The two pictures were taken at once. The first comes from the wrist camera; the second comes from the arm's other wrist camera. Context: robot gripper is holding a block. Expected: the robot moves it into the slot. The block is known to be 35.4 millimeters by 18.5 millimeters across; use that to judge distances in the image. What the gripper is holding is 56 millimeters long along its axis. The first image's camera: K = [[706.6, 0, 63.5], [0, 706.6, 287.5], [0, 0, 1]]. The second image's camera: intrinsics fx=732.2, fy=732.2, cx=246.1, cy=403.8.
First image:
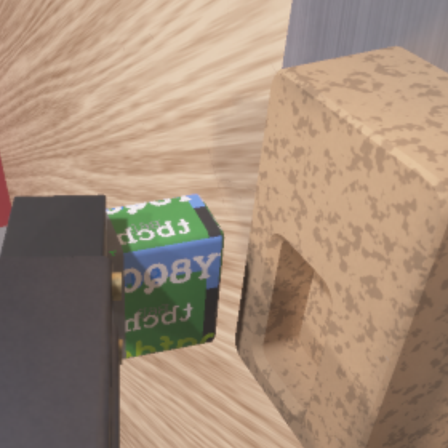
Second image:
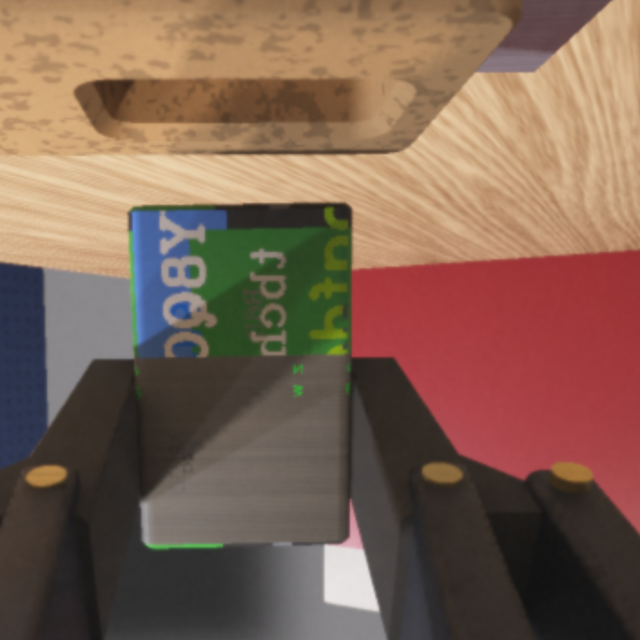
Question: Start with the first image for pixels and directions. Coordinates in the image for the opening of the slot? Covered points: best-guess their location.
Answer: (287, 329)
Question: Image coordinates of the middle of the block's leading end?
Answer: (207, 269)
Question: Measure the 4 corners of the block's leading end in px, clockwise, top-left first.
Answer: (200, 194), (224, 233), (215, 340), (193, 298)
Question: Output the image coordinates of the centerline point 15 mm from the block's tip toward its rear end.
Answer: (149, 280)
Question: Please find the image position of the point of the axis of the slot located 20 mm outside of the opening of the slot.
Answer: (206, 351)
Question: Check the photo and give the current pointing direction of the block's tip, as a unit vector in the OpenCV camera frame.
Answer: [0.98, -0.18, 0.10]
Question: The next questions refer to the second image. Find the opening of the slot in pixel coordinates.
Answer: (244, 113)
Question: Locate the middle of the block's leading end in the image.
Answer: (240, 207)
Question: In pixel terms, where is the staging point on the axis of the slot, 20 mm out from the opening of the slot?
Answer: (245, 267)
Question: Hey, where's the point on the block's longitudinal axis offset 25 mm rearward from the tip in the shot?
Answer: (242, 357)
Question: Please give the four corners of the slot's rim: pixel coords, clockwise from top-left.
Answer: (84, 85), (405, 84), (371, 136), (113, 137)
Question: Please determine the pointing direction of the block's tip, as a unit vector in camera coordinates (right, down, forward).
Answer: [-0.02, -0.98, -0.18]
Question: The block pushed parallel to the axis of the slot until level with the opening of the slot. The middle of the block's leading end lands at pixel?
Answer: (239, 163)
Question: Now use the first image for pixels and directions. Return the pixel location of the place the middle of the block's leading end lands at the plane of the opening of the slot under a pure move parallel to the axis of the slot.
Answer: (234, 262)
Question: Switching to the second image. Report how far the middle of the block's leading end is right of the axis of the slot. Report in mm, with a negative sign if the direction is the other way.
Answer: -0.8
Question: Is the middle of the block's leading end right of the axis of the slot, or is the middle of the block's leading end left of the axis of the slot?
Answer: Left
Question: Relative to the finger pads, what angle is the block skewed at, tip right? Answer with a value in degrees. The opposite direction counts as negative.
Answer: -1
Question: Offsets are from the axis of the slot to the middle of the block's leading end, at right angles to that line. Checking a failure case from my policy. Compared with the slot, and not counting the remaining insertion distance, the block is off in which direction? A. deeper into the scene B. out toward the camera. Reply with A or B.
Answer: A
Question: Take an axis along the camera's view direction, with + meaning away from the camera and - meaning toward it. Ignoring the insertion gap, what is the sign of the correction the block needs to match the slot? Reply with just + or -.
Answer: -
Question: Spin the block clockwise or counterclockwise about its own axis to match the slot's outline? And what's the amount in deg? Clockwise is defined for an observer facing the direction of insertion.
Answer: 1° clockwise
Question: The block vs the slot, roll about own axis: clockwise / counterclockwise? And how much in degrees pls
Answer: 1° counterclockwise
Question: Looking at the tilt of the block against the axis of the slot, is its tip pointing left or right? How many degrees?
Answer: 1° left
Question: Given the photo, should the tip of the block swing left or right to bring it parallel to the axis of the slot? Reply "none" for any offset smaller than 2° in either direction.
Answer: none
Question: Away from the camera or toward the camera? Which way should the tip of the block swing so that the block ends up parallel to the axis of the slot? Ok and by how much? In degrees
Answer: 7° away
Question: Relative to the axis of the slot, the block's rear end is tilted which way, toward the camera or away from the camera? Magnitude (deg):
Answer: 7° away
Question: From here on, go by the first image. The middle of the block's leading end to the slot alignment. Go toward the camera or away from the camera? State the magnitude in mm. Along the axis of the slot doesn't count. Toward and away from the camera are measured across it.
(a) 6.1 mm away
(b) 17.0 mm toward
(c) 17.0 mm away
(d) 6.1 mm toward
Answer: b
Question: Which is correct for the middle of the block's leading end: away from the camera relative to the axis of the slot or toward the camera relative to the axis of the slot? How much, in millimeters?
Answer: 17.0 mm away
